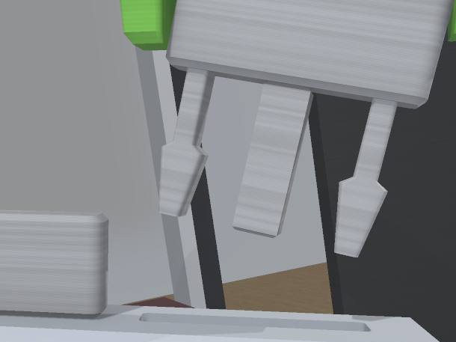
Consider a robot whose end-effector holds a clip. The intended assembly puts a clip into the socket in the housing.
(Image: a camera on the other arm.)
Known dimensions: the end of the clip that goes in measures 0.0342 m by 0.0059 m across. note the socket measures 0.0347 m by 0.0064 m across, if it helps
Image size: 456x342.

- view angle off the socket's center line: 78°
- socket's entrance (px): (252, 321)
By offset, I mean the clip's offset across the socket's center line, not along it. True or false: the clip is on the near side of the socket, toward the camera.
False
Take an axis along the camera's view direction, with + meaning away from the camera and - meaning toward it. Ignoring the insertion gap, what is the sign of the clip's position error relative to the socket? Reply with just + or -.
+
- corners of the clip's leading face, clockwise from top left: (157, 212), (167, 210), (358, 253), (357, 258)
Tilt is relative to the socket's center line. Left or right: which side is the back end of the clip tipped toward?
Right
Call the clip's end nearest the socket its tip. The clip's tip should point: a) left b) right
b
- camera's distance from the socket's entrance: 11.4 cm
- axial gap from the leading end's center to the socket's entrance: 13.6 mm
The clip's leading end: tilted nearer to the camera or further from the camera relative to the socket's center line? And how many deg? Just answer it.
0°
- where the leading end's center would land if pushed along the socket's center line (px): (252, 318)
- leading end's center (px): (256, 232)
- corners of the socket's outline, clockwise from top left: (142, 312), (364, 322), (372, 331), (138, 321)
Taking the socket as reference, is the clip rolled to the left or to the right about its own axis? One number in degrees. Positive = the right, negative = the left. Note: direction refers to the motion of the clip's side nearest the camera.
-11
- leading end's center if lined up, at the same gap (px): (255, 234)
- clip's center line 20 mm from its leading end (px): (286, 102)
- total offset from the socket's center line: 2.2 mm
